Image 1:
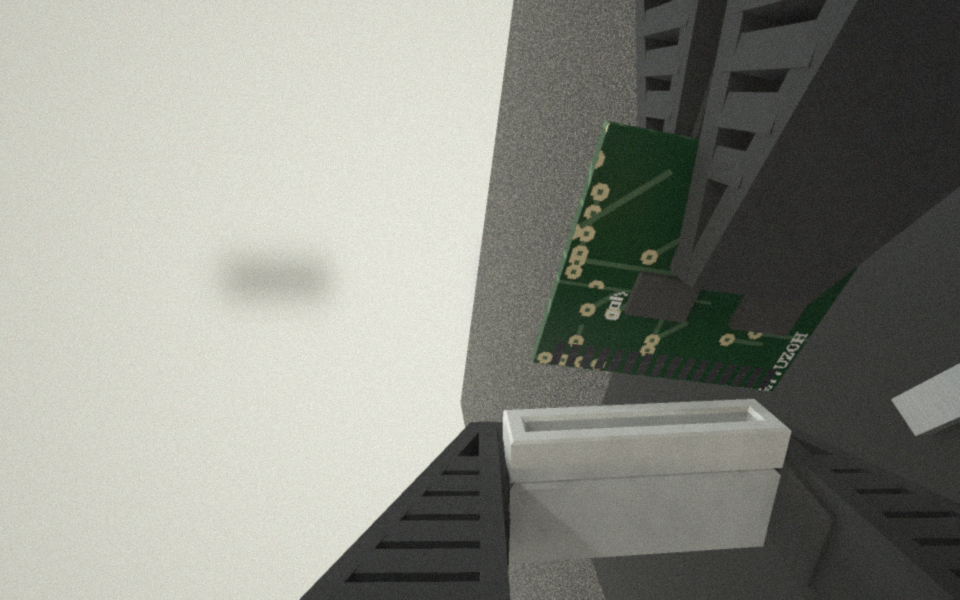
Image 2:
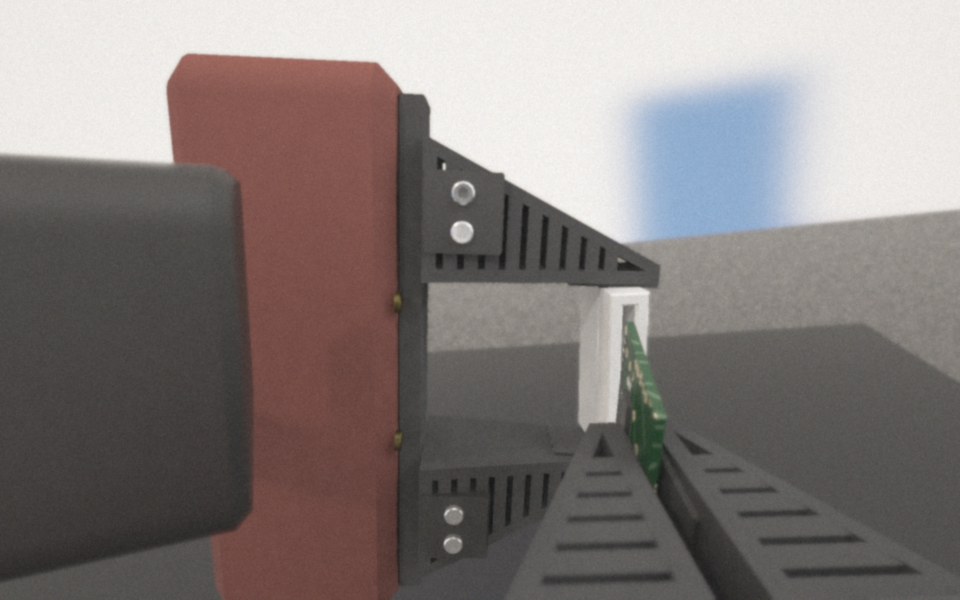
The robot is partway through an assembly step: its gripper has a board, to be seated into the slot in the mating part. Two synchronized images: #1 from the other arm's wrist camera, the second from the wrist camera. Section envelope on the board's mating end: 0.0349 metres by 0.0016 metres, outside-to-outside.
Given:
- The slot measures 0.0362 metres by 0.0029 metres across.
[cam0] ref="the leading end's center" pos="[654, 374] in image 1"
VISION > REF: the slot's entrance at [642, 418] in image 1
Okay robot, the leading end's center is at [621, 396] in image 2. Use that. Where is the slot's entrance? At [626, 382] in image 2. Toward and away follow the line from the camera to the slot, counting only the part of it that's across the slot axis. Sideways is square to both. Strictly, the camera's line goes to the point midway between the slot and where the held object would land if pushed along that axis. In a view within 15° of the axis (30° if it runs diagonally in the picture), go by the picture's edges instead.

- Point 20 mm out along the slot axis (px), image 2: [667, 422]
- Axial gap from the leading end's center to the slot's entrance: 10.5 mm
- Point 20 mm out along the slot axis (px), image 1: [657, 296]

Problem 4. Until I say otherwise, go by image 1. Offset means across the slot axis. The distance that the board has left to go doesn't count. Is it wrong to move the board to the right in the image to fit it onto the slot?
Yes

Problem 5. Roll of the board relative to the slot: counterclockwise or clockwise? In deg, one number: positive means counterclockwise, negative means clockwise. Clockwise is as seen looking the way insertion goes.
-1
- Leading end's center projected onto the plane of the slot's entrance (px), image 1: [646, 439]
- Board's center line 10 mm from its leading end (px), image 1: [684, 315]

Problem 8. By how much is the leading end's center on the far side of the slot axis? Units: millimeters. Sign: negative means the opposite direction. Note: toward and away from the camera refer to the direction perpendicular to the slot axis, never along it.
-5.5

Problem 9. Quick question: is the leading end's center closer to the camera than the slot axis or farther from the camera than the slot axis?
Closer
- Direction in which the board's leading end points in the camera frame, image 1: [-0.19, 0.83, 0.52]

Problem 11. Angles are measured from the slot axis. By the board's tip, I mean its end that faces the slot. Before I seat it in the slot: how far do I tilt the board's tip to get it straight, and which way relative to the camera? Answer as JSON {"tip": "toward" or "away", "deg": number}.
{"tip": "toward", "deg": 8}

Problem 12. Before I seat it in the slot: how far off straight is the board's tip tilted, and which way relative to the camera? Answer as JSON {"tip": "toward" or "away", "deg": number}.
{"tip": "away", "deg": 8}
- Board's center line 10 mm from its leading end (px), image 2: [628, 426]
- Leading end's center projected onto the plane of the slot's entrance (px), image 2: [604, 377]

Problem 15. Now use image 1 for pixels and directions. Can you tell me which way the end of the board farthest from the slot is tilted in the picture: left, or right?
Right

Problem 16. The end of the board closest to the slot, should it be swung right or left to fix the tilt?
It should be swung right.
